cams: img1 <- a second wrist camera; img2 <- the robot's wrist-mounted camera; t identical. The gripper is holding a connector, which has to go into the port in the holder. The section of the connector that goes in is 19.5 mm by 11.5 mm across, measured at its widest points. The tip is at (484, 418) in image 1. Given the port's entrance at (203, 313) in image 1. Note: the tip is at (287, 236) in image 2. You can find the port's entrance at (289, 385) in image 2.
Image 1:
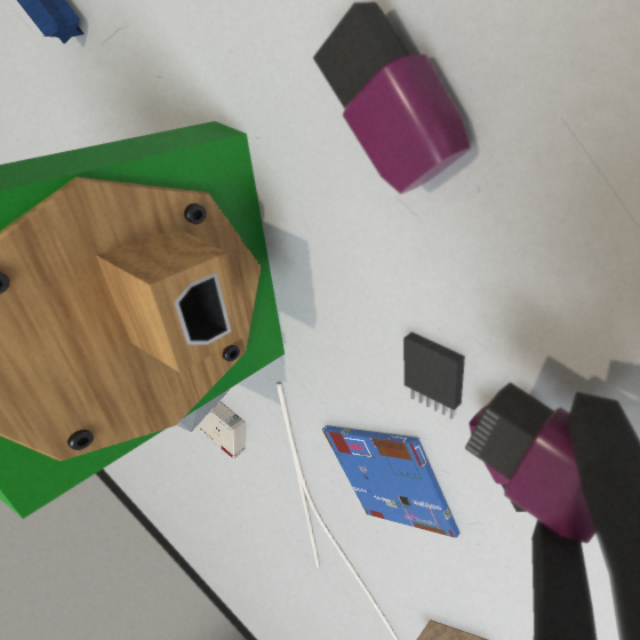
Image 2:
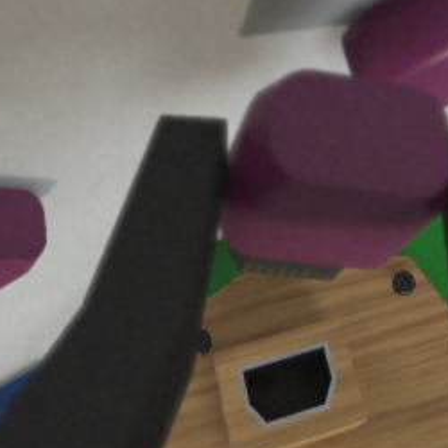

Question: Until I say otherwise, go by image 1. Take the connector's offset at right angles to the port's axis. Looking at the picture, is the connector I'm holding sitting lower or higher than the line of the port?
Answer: higher
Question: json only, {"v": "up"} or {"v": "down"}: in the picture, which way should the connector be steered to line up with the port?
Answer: {"v": "down"}
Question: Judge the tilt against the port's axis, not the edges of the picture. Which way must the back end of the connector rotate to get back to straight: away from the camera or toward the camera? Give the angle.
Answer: Toward the camera, 8°
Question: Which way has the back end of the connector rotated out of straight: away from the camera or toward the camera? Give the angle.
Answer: Away from the camera, 8°
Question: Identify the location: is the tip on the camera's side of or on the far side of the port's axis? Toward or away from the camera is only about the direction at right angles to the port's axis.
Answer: far side
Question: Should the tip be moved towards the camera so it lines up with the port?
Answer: yes
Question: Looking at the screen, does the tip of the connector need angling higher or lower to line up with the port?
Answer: Lower
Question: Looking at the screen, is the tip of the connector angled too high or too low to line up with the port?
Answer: Too high
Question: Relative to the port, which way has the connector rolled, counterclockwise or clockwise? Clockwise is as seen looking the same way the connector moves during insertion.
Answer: clockwise
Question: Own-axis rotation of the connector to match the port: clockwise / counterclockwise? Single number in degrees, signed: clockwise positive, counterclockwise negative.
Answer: -19
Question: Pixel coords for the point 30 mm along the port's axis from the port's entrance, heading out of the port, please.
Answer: (277, 354)
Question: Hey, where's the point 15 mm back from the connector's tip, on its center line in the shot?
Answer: (534, 452)
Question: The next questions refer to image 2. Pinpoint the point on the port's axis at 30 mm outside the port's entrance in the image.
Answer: (300, 366)
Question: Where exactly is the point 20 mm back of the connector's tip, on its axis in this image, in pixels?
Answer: (323, 186)
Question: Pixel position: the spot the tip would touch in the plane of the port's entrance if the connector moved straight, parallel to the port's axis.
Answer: (260, 344)
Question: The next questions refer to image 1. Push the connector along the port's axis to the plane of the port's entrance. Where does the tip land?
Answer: (230, 286)
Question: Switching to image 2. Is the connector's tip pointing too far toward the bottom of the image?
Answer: Yes
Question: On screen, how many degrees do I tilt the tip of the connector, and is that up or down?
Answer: 3°, up
